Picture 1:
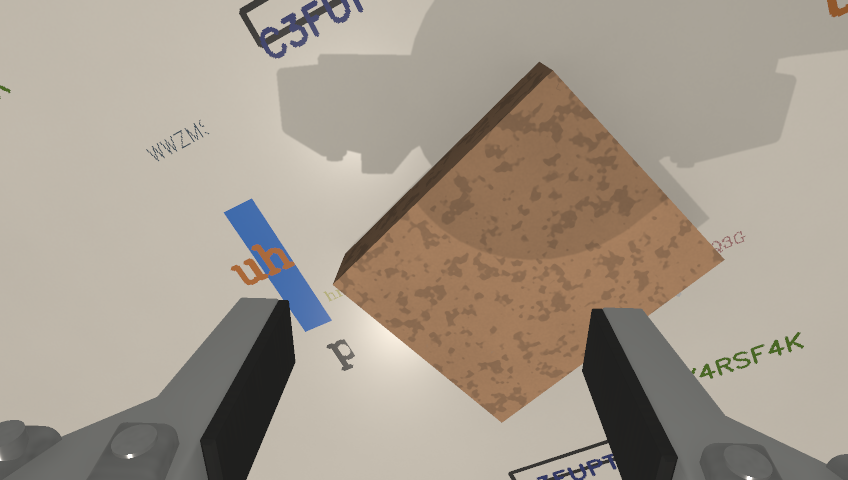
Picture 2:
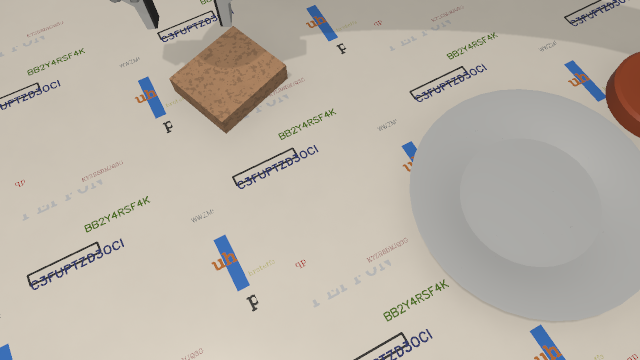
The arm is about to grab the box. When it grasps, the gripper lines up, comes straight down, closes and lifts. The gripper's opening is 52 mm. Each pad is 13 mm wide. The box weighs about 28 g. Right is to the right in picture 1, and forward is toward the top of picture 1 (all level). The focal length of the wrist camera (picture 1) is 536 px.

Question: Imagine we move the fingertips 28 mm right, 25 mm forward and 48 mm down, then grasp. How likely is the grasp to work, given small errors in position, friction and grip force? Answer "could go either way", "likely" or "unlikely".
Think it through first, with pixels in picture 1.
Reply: Open fingertips: (448, 131) and (667, 135)
Their height above the table: 23 mm
Way in: clear.
Between the pads: nothing. They close 3 mm short of it.
Answer: unlikely

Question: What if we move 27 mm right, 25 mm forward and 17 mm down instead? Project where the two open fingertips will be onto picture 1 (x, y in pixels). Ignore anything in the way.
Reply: (443, 168) and (727, 174)
